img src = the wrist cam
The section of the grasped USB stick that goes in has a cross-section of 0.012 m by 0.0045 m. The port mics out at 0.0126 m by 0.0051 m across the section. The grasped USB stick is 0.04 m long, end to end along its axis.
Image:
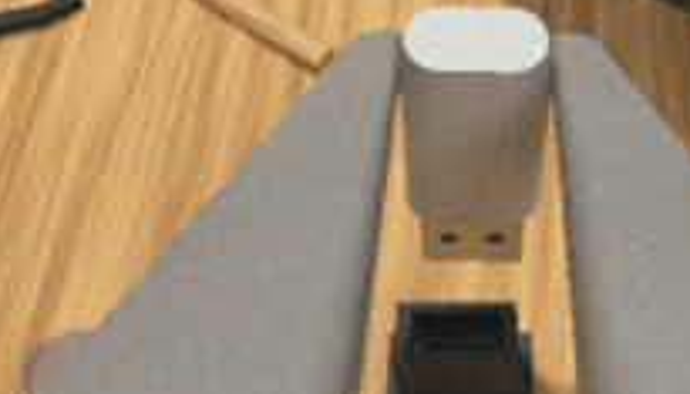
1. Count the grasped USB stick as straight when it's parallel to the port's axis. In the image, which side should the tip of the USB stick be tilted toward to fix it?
Right
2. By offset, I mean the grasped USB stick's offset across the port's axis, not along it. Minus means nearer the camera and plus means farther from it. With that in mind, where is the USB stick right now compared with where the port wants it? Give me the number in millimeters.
+1.8 mm
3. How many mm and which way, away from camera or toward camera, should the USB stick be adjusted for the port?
1.8 mm toward the camera.
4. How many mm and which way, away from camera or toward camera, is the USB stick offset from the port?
1.8 mm away from the camera.
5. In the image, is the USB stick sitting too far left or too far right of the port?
Right
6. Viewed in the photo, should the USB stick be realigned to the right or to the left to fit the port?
Left
